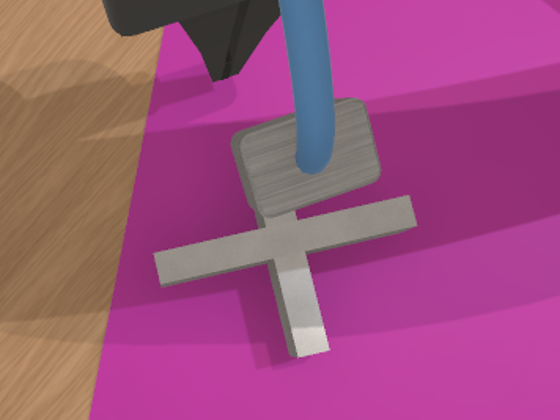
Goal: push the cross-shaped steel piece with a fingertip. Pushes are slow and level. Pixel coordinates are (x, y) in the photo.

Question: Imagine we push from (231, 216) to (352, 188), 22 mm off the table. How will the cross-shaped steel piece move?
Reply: It slides, and turns clockwise by about 40° (seen from above).
